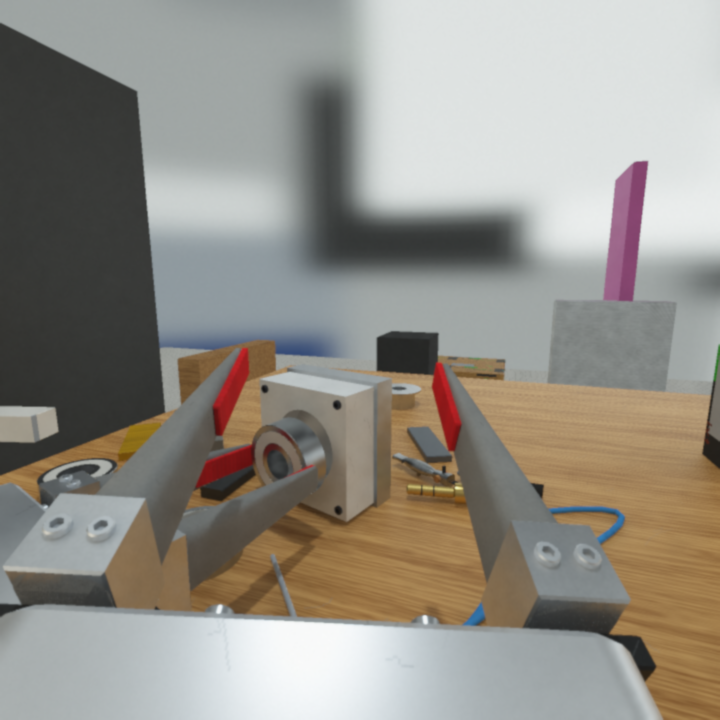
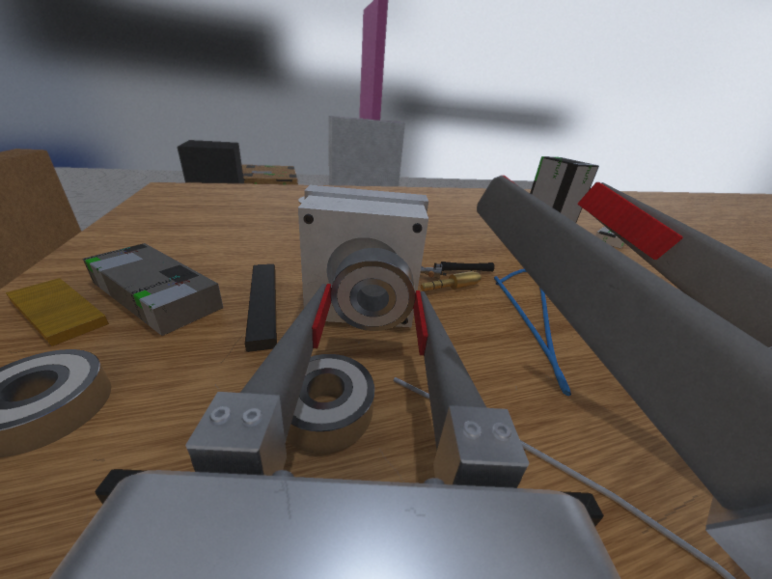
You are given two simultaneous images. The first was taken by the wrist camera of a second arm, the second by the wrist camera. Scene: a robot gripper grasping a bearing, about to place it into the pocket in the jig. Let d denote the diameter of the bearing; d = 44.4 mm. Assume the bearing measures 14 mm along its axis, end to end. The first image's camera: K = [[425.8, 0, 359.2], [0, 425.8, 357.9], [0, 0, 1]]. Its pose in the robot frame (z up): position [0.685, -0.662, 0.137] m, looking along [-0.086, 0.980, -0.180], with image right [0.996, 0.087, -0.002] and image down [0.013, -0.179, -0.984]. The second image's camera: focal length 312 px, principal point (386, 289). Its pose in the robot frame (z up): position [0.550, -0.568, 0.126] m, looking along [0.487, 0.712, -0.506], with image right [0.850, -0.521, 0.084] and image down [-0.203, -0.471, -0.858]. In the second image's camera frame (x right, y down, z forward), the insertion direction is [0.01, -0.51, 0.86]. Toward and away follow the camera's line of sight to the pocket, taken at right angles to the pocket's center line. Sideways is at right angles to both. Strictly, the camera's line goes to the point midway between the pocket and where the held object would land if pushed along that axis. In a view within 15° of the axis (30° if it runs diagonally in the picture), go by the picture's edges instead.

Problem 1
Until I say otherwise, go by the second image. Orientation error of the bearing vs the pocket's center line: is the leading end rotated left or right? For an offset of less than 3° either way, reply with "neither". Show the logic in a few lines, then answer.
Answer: Leading end at (374, 284)
10 mm back along its center line: (373, 293)
If it were straight, that would be at (373, 293)
The difference has a component of 0.0 px left
At about 1.88 px/mm, that's 0.0 / 1.88 = 0.0 mm
Its back end leans asin(0.0 / 10) = 0° that way
Answer: neither
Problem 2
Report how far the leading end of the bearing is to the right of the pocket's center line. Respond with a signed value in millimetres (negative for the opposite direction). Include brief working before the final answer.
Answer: Leading end at (374, 284), pocket at (365, 273)
Gap along the axis ≈ 11.5 mm
Pushed straight in, it lands at (374, 274)
Its miss has a component of 9.9 px right
Scale that way ≈ 1.69 px/mm
Offset = 9.9 / 1.69 = 5.9 mm
Answer: +5.9
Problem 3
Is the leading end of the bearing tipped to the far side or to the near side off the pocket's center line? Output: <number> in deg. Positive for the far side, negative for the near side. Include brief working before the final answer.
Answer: Leading end at (374, 284)
10 mm back along its center line: (373, 293)
If it were straight, that would be at (373, 293)
The difference has a component of 0.4 px to the far side
At about 1.6 px/mm, that's 0.4 / 1.6 = 0.2 mm
Its back end leans asin(0.2 / 10) = 1° that way, so its leading end points to the near side
Answer: -1
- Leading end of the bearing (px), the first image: (296, 455)
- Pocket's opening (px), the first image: (303, 446)
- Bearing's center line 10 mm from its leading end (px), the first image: (283, 461)
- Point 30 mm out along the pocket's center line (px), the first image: (264, 463)
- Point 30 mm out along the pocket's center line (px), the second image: (361, 301)
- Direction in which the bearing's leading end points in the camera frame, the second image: [0.01, -0.53, 0.85]
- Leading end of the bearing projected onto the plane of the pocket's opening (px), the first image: (310, 449)
